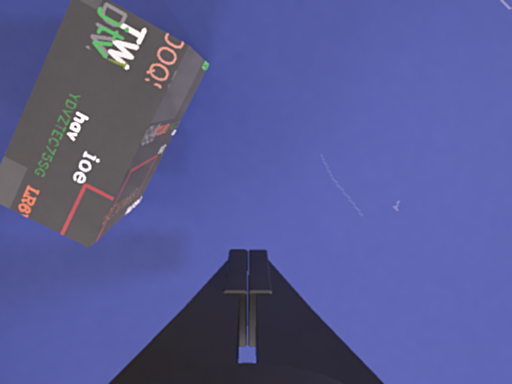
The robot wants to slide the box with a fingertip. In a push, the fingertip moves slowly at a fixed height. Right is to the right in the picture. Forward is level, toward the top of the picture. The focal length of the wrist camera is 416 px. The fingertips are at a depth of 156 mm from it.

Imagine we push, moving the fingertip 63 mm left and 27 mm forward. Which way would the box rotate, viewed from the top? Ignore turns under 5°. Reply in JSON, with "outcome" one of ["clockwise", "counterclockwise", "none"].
{"outcome": "clockwise"}
